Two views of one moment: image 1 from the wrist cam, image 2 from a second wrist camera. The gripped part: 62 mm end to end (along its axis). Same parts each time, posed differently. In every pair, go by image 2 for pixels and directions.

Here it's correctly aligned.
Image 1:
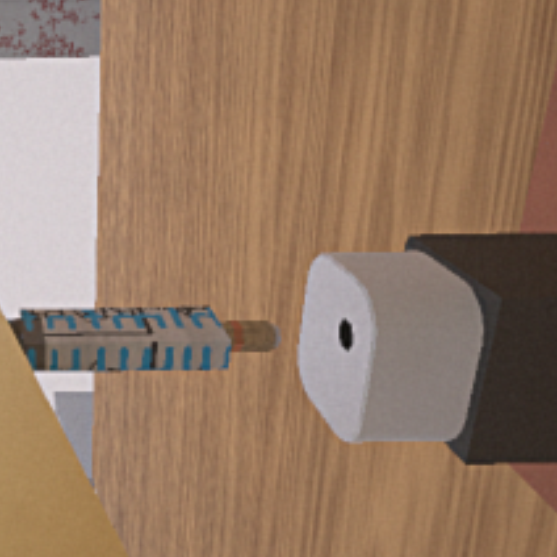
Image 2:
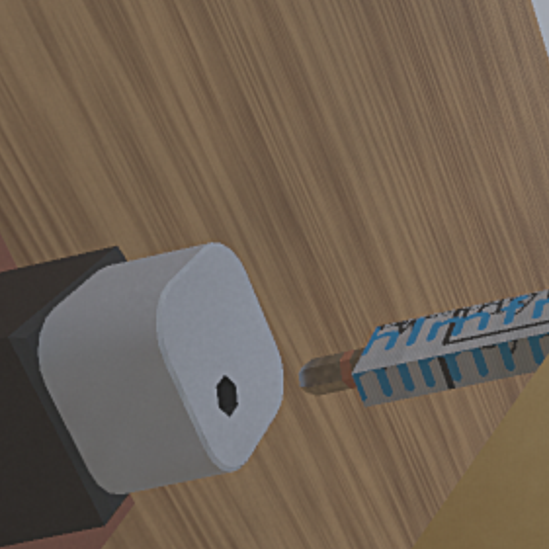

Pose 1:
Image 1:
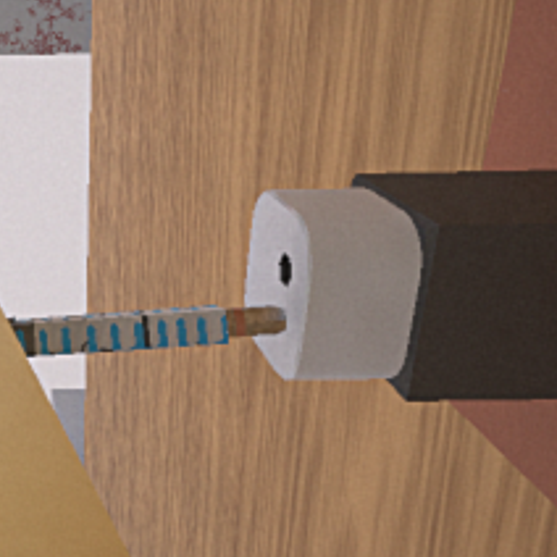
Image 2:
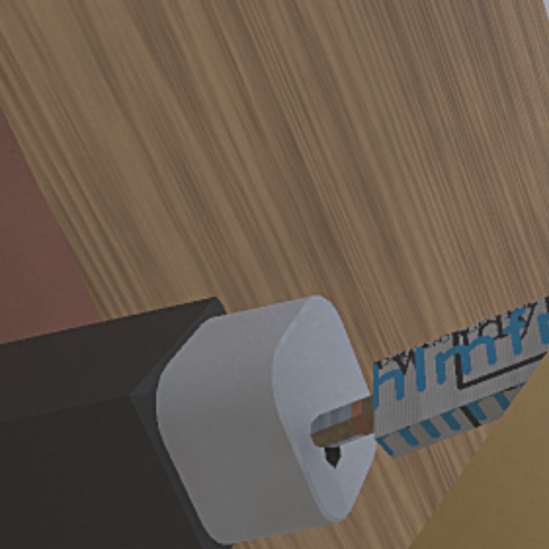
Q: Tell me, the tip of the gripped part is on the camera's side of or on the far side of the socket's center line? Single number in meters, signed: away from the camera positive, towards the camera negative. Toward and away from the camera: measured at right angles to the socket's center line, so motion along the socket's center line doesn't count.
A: -0.0071
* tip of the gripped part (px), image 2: (316, 435)
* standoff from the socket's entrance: 0.0015 m

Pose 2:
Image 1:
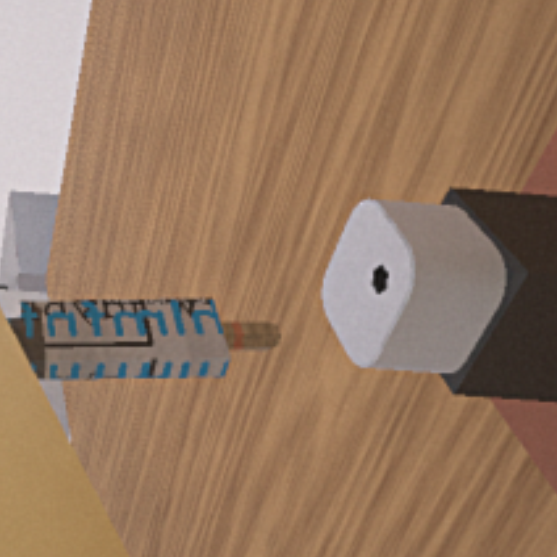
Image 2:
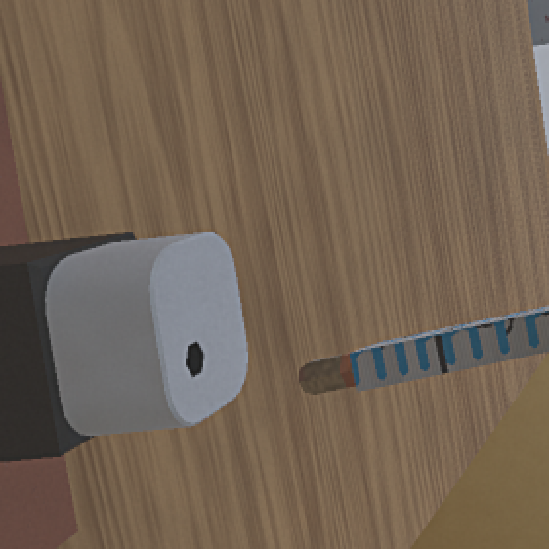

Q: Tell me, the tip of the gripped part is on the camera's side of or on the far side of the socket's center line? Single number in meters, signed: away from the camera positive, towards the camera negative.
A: -0.0155
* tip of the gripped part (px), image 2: (304, 379)
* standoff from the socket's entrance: 0.0222 m

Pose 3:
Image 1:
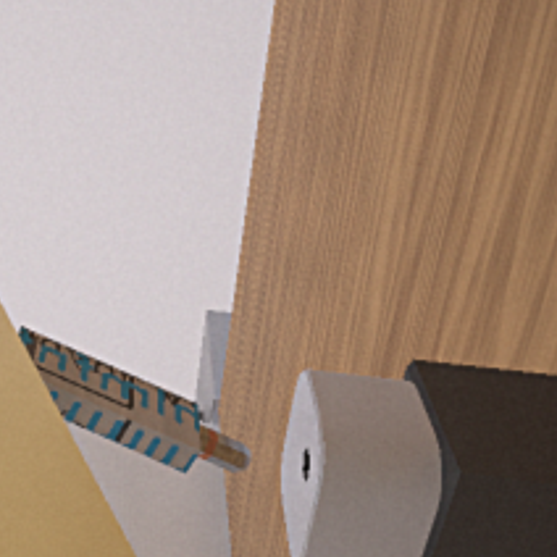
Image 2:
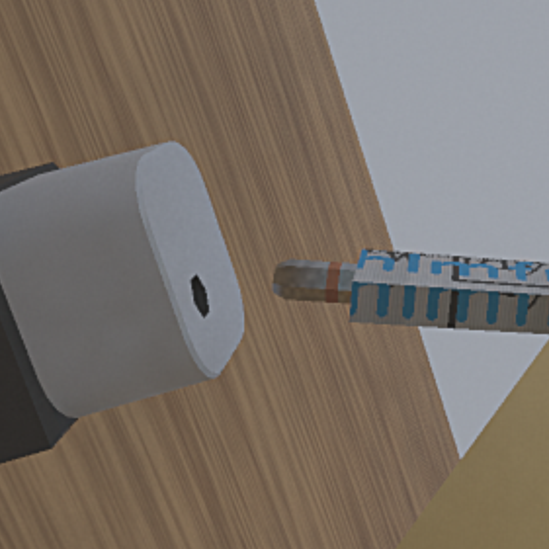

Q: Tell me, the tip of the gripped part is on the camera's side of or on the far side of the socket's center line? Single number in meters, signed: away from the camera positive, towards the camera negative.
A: -0.0012
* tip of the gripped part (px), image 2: (275, 278)
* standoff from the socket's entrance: 0.0083 m
